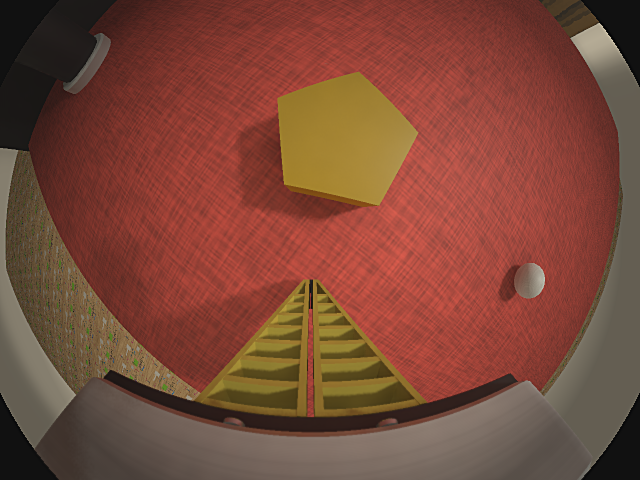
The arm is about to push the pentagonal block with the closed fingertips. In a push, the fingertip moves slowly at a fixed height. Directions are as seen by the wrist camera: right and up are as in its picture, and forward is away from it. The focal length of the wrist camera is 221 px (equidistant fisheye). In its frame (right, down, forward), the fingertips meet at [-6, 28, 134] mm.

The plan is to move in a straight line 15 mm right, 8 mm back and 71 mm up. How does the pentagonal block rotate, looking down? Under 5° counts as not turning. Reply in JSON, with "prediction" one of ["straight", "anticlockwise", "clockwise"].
{"prediction": "straight"}
